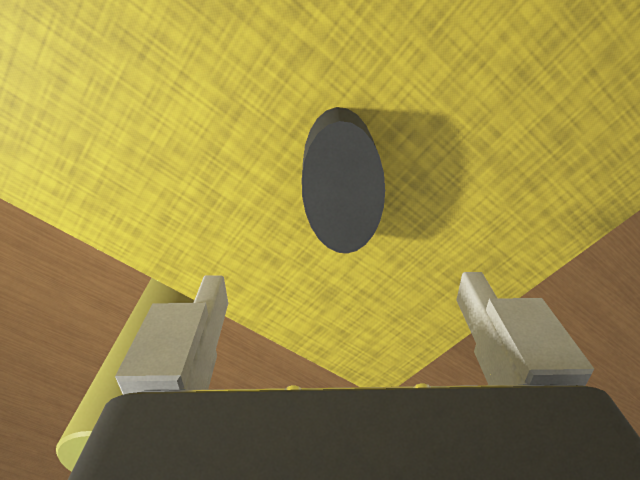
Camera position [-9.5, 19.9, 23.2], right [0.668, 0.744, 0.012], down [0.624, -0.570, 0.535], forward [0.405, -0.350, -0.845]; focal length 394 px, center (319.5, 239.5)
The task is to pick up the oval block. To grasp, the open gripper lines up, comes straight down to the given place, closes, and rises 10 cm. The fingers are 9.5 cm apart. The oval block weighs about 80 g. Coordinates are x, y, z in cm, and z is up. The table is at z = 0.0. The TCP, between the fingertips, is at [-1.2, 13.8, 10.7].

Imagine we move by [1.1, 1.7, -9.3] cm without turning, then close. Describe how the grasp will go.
It's held firmly, and lifts cleanly.
